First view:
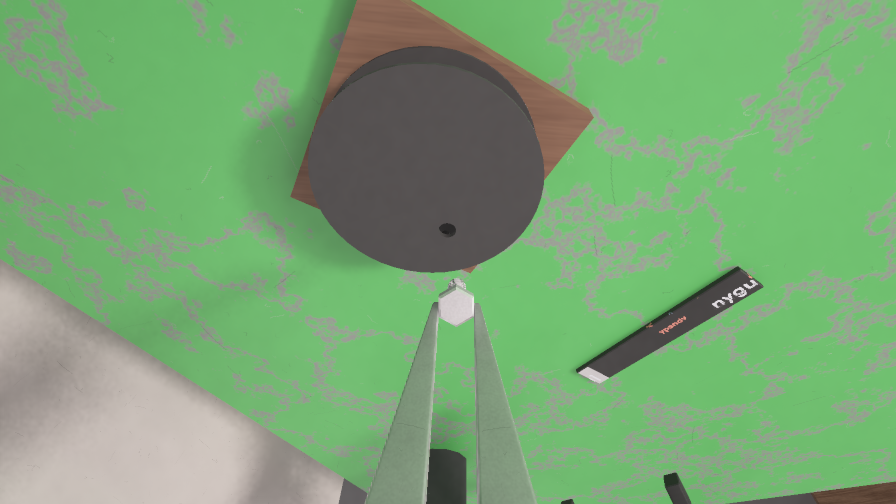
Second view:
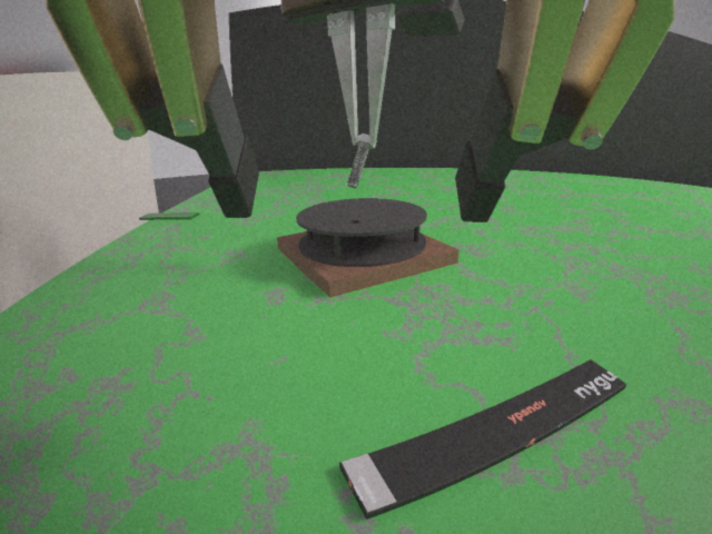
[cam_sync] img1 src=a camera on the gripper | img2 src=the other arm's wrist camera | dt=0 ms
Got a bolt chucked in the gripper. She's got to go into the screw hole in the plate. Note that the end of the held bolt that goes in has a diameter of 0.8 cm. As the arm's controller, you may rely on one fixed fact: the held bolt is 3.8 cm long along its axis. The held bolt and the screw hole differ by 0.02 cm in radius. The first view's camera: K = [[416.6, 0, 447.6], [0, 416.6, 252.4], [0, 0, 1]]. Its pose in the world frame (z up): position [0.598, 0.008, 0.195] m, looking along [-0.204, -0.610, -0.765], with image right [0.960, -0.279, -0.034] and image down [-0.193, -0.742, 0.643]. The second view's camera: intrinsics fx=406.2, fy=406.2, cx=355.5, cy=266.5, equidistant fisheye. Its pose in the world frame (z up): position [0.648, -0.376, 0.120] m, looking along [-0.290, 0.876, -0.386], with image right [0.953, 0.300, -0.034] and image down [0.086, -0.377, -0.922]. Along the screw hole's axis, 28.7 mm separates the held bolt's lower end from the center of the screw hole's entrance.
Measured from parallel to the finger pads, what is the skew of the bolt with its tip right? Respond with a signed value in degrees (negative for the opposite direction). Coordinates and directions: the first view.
0
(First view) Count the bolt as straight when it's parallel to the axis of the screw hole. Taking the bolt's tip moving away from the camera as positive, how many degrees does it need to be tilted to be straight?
-34°
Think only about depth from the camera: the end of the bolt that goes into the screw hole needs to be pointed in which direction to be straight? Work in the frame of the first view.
Toward the camera
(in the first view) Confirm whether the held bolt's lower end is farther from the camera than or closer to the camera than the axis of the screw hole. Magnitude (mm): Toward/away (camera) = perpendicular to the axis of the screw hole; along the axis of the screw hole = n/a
farther, 9.1 mm
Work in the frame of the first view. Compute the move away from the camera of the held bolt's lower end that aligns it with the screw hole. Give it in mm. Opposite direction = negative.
-9.1
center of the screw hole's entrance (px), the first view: (447, 230)
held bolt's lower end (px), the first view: (456, 286)
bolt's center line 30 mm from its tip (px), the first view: (456, 302)
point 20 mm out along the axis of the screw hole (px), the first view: (445, 257)
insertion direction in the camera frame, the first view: [0.03, -0.64, 0.77]
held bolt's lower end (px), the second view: (351, 186)
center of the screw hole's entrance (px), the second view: (354, 221)
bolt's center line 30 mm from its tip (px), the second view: (364, 147)
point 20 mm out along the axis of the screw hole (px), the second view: (353, 195)
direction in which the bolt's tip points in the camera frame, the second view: [-0.28, 0.95, -0.10]
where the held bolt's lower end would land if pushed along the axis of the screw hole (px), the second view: (353, 226)
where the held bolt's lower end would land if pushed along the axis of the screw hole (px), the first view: (457, 245)
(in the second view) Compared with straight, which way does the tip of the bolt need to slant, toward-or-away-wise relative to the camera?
Away from the camera
